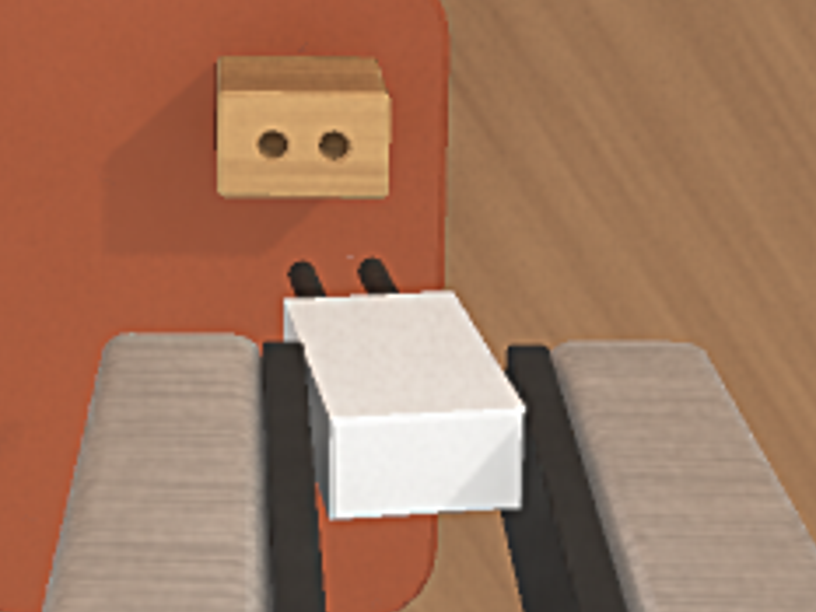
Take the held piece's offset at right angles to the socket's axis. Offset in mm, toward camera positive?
-3 mm

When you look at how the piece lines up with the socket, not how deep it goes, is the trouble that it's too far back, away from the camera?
Yes

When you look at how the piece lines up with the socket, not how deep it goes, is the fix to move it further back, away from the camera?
No

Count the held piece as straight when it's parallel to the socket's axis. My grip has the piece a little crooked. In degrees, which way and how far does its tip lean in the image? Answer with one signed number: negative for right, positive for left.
8°

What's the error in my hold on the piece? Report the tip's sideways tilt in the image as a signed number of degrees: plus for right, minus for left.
-8°

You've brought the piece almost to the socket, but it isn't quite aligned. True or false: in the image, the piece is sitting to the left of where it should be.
False

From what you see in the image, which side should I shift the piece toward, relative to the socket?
The left
